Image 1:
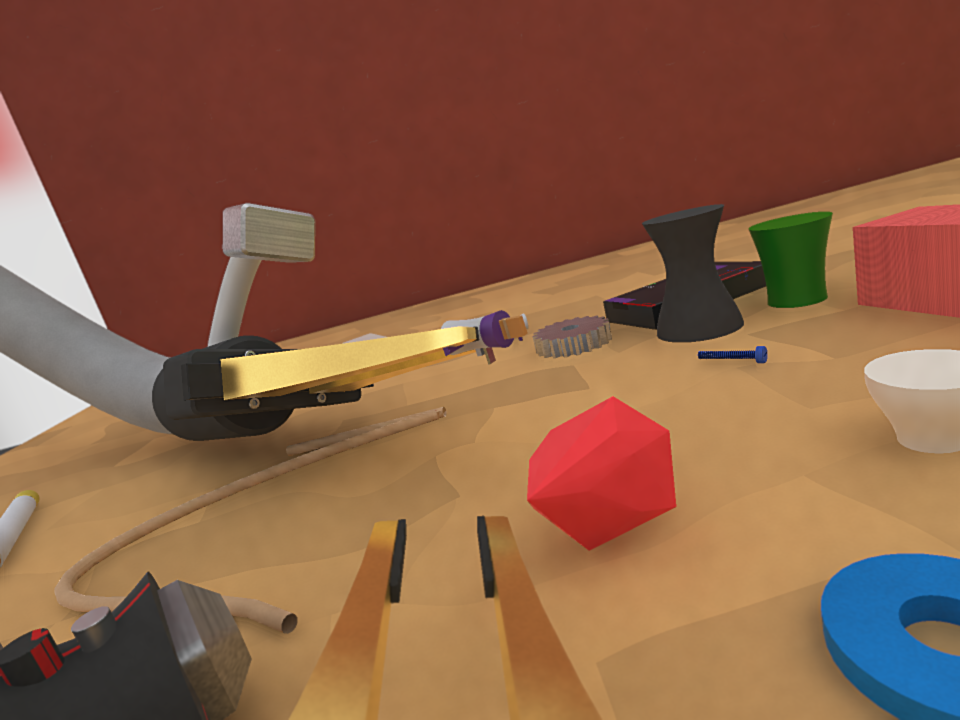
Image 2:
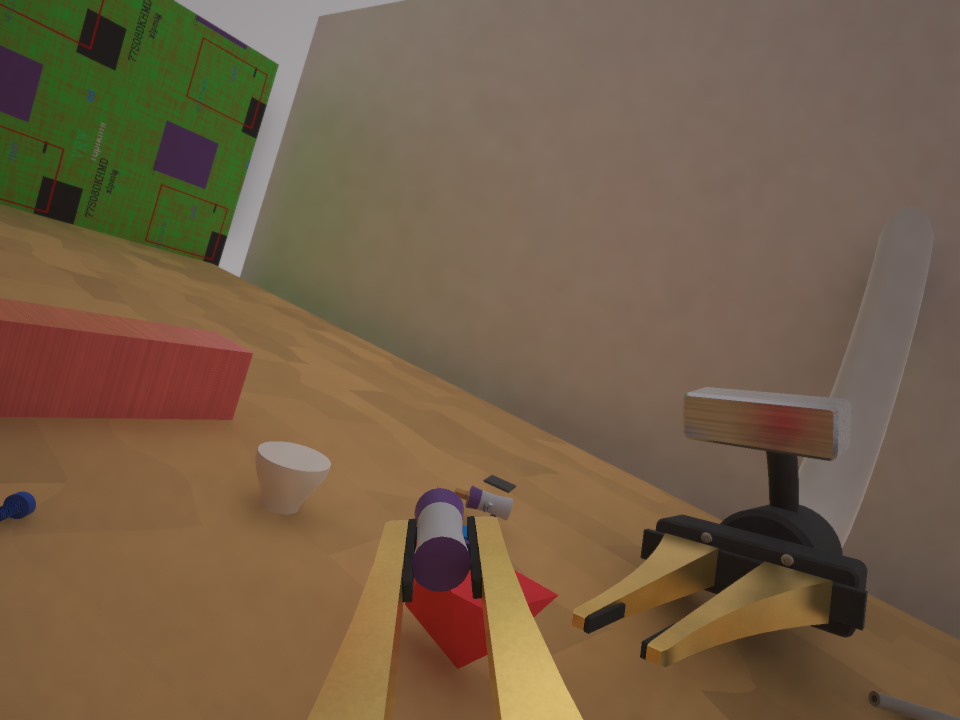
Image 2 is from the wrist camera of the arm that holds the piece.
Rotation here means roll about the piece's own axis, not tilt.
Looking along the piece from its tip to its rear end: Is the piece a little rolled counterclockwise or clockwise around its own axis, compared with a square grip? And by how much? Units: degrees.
Counterclockwise, 20°
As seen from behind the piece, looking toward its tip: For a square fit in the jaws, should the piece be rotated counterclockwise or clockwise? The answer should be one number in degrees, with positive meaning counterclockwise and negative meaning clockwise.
20
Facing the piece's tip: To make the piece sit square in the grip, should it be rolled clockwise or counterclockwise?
Clockwise
